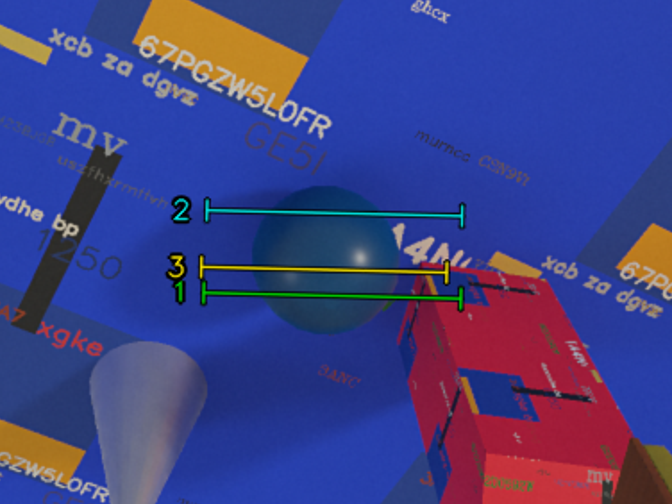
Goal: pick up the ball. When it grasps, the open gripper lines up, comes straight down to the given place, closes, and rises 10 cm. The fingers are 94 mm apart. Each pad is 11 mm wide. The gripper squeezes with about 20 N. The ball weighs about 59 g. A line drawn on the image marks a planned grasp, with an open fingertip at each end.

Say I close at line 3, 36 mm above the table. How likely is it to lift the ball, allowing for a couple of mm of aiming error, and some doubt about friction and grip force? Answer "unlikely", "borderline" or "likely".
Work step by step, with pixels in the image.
Open fingertips: [201, 266] and [446, 272]
Way in: clear.
The fingers overlap it by 22 mm from their tips.
Width at the pads: 54 mm
Once gripped, the pads press on it about 10° from head-on.
Weight: about 59 g
Center of mass: [324, 259], 1 mm horizontally from the middle of where it's gripped
The pads can hold that.
Answer: likely
